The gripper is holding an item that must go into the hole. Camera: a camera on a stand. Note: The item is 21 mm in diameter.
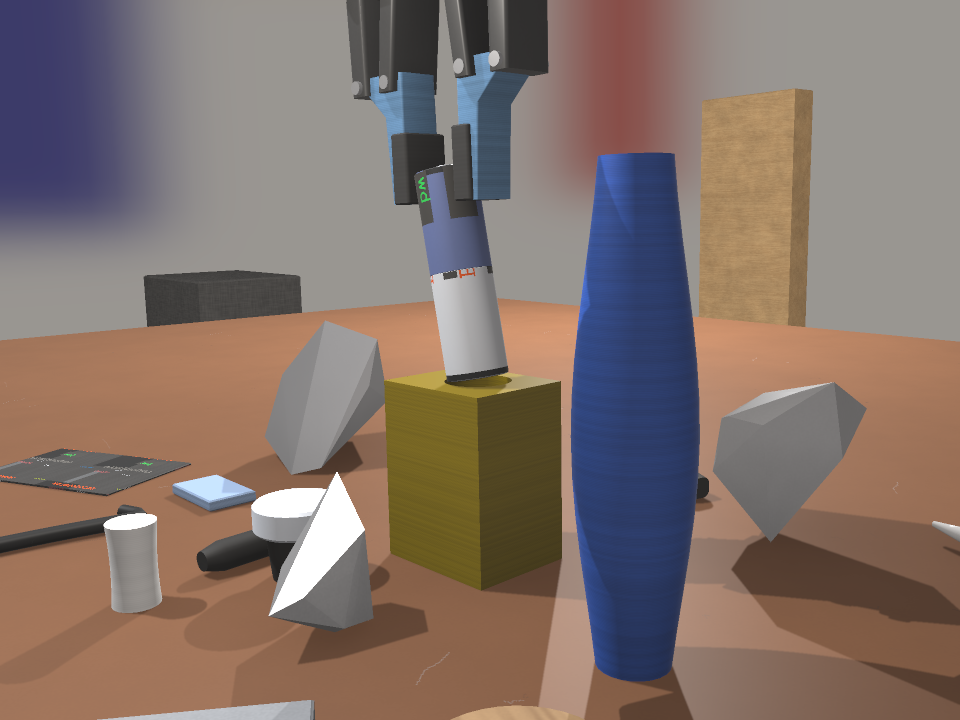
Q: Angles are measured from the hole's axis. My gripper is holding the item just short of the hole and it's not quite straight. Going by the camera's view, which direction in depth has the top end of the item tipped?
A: Away from the camera
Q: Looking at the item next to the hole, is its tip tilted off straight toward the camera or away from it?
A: Its tip is tilted off toward the camera.
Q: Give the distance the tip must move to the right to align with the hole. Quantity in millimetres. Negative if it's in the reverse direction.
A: 0.0
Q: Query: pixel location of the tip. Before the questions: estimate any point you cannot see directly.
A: (478, 377)
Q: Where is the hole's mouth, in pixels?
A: (478, 380)
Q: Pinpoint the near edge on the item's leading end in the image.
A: (477, 379)
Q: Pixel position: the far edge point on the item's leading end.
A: (478, 375)
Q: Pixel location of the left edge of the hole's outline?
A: (444, 381)
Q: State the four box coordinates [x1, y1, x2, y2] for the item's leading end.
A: [447, 372, 508, 382]
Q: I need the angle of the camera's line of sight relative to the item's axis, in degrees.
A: 87
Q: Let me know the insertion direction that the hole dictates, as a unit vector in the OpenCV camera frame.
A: [0.02, 0.99, 0.15]
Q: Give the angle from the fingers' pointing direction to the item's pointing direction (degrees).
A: 9
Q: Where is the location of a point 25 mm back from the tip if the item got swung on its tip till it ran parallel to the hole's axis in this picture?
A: (476, 303)
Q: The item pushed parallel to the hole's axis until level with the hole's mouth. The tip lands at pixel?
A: (478, 382)
